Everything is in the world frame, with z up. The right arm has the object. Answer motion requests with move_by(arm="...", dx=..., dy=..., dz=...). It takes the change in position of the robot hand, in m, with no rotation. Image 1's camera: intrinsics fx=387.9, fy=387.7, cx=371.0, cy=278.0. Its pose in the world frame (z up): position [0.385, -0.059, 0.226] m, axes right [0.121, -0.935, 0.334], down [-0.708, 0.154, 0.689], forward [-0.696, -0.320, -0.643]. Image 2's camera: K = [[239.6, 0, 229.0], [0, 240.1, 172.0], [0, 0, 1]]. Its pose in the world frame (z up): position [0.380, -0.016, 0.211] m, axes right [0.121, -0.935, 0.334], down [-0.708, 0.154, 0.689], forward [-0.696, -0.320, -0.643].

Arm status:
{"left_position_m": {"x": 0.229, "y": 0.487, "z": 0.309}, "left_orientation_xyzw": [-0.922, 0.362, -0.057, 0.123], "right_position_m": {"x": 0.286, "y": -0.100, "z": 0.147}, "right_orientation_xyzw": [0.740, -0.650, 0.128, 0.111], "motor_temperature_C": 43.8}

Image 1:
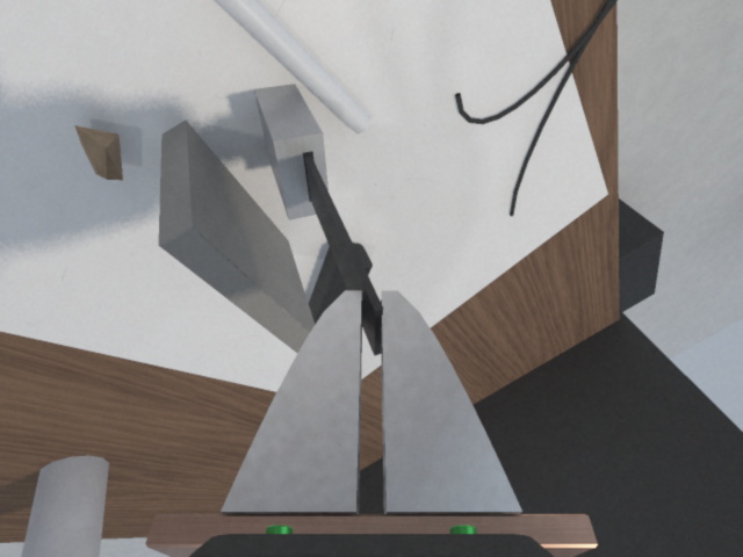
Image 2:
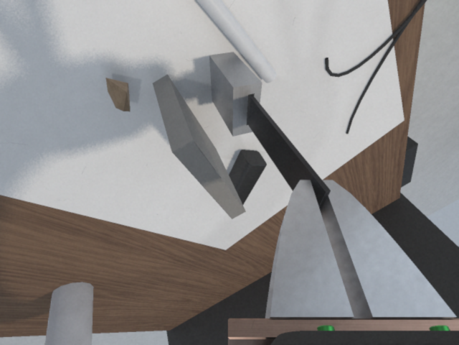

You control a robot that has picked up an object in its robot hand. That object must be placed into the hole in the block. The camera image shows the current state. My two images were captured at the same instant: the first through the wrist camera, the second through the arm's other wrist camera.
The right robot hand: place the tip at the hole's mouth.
move_by(arm="right", dx=0.000, dy=-0.001, dz=-0.003)
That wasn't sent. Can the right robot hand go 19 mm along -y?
move_by(arm="right", dx=0.000, dy=-0.019, dz=0.000)
